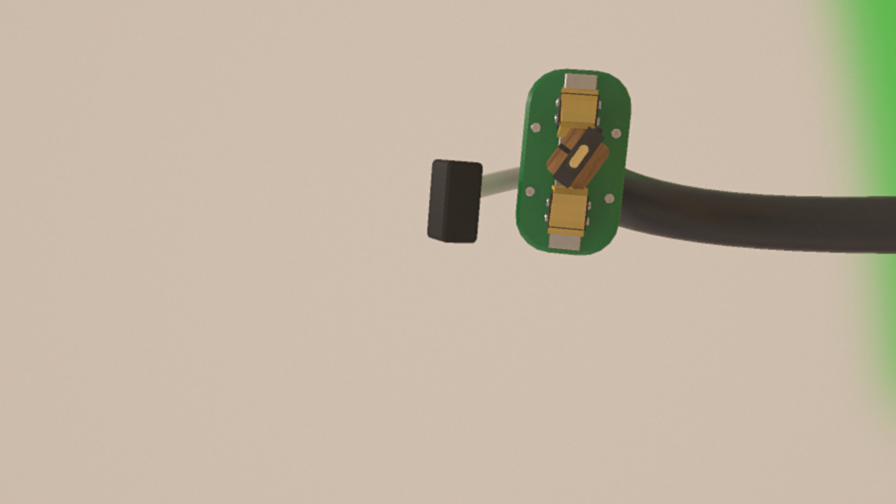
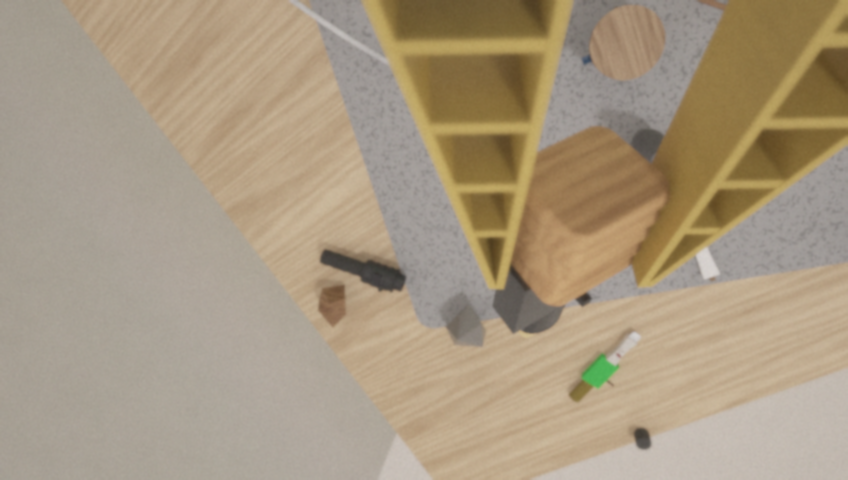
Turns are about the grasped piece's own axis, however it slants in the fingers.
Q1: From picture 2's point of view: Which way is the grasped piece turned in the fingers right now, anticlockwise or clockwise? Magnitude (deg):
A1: Anticlockwise, 30°
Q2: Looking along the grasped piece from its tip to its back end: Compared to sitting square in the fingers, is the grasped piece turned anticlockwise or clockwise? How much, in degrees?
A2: Clockwise, 30°
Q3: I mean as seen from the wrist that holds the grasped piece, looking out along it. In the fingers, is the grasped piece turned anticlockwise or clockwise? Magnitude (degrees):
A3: Anticlockwise, 30°
